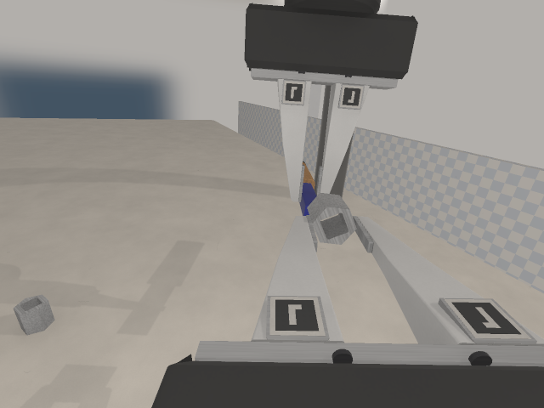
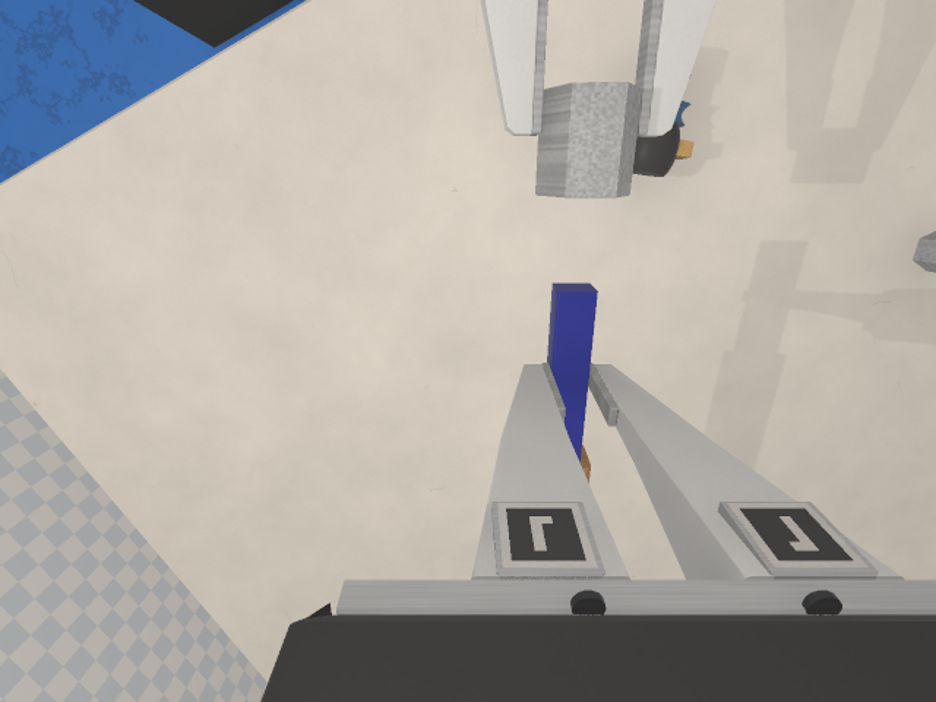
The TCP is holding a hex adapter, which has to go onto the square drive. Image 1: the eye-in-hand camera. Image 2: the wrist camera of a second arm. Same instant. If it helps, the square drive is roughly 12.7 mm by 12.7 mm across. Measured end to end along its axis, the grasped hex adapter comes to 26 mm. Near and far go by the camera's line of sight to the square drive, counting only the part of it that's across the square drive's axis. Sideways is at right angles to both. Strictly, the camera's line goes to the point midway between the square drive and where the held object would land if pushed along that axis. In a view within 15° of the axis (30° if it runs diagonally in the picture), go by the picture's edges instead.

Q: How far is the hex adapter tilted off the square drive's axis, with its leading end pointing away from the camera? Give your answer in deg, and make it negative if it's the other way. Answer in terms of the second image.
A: 0

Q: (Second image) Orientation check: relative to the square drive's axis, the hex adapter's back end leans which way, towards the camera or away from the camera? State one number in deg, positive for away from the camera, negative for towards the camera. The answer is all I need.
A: 0

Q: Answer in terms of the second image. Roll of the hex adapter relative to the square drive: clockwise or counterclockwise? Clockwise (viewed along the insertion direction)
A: counterclockwise

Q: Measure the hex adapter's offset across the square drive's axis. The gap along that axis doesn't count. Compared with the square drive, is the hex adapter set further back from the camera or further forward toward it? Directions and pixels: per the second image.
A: Further forward

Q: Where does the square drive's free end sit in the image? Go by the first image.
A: [312, 213]

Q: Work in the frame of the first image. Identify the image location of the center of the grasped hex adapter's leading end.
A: [326, 209]

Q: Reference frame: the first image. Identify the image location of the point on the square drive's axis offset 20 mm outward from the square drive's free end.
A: [316, 224]

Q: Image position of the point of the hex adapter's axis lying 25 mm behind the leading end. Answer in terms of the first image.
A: [334, 226]

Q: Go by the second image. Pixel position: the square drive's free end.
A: [574, 287]

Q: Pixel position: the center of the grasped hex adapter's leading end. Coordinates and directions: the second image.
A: [582, 195]

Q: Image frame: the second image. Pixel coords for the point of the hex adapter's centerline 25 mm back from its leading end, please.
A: [591, 92]

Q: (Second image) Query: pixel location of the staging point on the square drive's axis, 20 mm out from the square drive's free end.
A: [579, 223]

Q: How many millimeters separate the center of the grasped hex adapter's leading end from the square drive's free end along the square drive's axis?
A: 29.0 mm

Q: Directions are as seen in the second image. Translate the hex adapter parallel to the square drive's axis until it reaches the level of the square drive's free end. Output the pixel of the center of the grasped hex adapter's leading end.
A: [573, 299]

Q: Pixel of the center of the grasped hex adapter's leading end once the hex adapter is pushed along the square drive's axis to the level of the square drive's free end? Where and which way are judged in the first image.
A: [319, 195]

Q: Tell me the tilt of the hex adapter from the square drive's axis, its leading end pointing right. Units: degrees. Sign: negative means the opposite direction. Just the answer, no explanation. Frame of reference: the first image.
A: 0

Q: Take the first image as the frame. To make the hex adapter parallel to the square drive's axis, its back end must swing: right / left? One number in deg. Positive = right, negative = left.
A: 0
